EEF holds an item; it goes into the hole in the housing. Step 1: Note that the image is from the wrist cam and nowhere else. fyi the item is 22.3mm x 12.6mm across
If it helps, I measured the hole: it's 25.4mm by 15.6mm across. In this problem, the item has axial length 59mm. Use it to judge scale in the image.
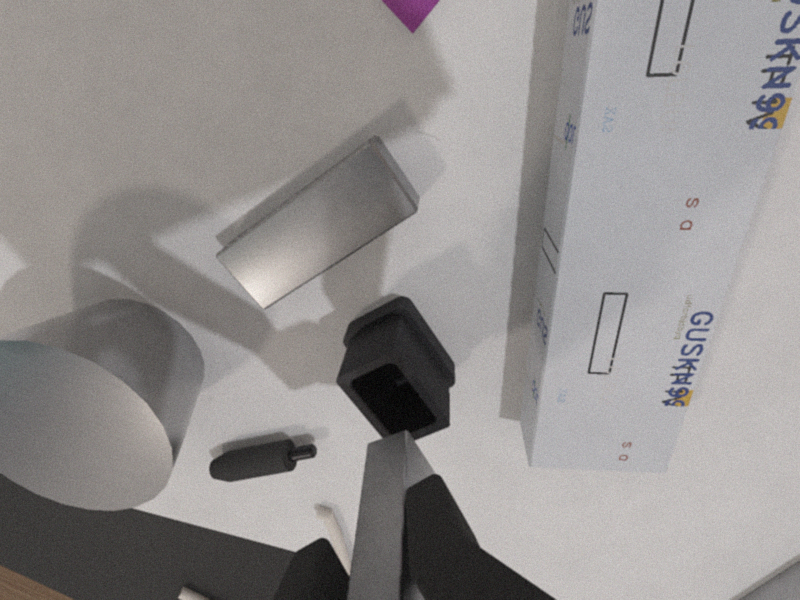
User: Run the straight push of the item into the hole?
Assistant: No. Swing the item's tail end 3 deg left, pivoting on its tip. Roll it 6 deg counterclockwise, as seen from its tail end. Shift the item 0.5 cm left and 1.0 cm closer to the camera. Then slide it straight in.

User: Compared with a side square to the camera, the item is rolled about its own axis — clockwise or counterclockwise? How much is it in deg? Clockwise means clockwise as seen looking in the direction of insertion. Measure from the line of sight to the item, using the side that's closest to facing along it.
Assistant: counterclockwise, 28 deg

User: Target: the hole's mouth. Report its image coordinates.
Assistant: [393, 403]

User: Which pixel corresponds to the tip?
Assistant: [404, 460]

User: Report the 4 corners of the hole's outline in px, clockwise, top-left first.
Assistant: [347, 383], [392, 361], [438, 422], [394, 440]

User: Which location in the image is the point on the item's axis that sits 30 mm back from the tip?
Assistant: [400, 566]

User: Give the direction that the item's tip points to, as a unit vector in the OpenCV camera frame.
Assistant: [0.05, -0.48, 0.88]

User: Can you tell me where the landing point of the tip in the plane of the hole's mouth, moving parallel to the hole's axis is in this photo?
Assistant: [407, 431]
